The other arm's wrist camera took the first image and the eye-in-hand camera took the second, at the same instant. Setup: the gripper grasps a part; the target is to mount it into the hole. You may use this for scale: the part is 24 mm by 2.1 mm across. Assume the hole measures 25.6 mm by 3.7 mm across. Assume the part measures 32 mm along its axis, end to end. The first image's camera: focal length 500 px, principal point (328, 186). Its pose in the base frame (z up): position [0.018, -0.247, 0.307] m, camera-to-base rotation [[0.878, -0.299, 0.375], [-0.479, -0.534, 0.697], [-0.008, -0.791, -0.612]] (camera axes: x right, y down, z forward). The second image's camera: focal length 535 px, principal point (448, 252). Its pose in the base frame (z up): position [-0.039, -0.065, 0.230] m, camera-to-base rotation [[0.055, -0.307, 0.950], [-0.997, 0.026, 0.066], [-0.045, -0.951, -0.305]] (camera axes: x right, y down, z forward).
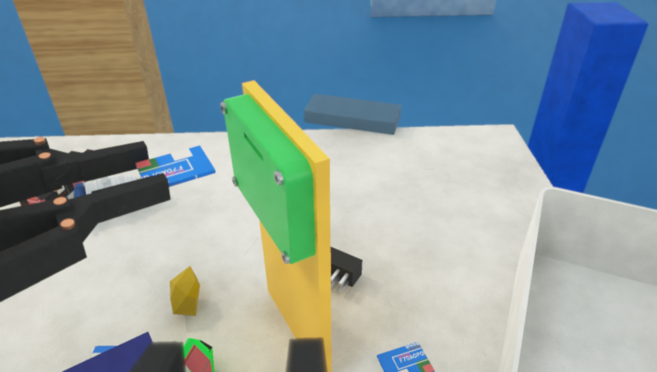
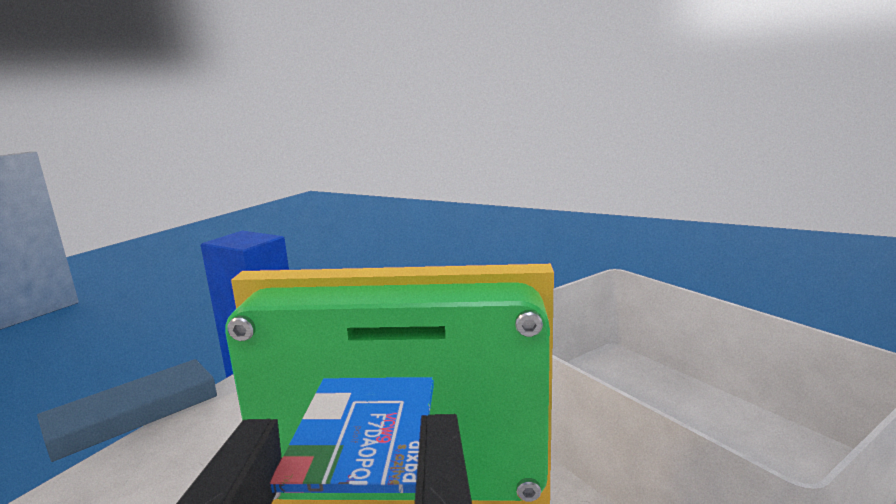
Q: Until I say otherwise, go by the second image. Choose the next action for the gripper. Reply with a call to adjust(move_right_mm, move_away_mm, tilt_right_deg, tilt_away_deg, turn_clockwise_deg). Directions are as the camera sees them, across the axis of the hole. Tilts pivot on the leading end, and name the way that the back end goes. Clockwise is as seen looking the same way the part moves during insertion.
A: adjust(0.4, 0.0, 0, 0, 0)
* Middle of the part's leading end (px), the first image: (207, 158)
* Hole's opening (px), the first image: (253, 146)
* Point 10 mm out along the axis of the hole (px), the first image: (234, 151)
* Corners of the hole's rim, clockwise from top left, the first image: (243, 131), (262, 155), (263, 162), (244, 137)
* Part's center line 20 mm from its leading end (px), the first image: (167, 170)
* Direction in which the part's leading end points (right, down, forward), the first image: [0.88, -0.30, 0.38]
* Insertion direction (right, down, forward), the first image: [0.88, -0.30, 0.37]
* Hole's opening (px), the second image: (396, 333)
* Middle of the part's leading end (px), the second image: (378, 381)
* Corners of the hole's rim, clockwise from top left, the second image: (346, 327), (445, 326), (445, 339), (348, 340)
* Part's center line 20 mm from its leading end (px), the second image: (358, 440)
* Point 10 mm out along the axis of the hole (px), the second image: (390, 352)
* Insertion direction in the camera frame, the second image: [0.06, -0.31, 0.95]
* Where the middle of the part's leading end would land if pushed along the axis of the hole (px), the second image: (394, 332)
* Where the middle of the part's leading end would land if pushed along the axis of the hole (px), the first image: (252, 145)
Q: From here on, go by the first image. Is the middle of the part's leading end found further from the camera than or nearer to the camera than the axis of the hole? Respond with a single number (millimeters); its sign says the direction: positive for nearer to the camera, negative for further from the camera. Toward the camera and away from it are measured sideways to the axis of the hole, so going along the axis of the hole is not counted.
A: -0.2
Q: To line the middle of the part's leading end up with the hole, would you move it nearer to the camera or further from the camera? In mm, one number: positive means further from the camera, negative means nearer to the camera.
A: -0.2
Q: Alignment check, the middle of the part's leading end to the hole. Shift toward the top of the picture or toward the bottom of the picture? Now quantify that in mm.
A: 0.4 mm down
